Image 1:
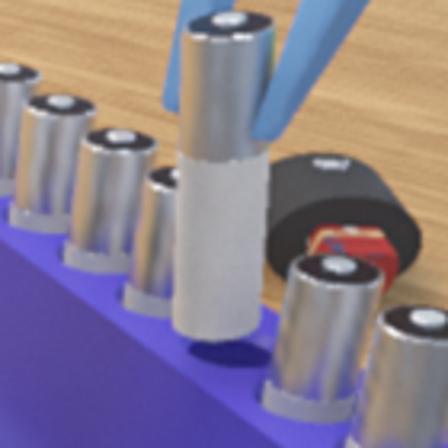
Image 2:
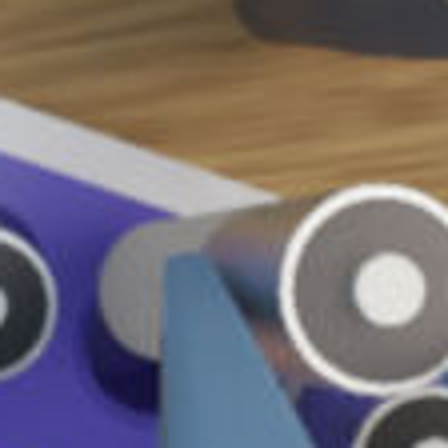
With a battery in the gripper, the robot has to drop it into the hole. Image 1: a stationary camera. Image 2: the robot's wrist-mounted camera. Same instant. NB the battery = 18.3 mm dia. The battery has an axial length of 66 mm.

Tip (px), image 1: (216, 323)
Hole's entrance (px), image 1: (232, 346)
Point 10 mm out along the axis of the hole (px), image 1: (241, 304)
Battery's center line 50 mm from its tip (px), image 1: (225, 97)
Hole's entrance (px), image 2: (157, 348)
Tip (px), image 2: (166, 290)
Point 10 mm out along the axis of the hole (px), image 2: (172, 359)
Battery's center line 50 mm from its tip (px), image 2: (316, 290)
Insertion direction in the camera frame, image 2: [0.00, -0.09, 1.00]
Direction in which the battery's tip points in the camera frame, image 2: [-0.09, 0.02, 1.00]
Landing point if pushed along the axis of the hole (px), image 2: (155, 283)
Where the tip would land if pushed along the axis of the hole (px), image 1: (209, 357)

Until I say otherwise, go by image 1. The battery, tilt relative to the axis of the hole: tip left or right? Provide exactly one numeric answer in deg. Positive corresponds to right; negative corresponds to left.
8

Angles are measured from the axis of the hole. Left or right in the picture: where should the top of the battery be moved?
Right

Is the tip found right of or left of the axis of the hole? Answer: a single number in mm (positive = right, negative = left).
-4.4

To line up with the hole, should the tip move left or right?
Right

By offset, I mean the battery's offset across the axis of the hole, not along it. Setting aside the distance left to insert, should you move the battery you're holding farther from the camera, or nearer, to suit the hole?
Farther

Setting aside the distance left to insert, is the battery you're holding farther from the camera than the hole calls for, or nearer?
Nearer
